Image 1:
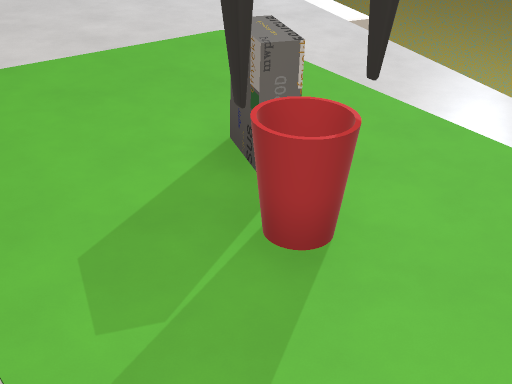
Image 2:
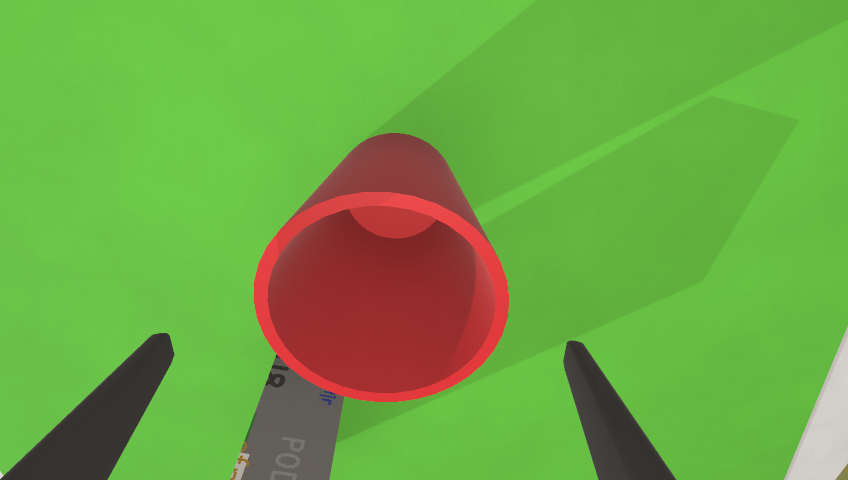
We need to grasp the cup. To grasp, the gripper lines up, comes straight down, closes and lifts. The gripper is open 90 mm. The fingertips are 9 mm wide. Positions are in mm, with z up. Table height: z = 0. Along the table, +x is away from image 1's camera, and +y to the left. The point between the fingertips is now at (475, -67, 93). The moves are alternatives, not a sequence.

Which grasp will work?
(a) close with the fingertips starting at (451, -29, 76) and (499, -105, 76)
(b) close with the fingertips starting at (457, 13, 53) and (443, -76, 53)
(a)

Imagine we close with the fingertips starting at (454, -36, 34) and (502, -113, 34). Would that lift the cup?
Yes.

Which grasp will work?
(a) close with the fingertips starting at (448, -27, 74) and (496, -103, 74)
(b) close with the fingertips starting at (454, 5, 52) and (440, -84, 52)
(a)

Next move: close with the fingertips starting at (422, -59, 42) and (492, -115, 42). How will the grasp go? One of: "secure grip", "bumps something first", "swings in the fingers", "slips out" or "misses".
slips out

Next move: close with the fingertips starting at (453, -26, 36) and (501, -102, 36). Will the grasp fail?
No.

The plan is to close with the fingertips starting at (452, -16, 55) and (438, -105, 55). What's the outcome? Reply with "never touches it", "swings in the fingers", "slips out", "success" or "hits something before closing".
slips out

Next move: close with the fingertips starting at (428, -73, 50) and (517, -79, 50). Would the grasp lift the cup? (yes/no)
yes

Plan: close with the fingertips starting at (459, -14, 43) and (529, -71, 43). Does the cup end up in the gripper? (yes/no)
no
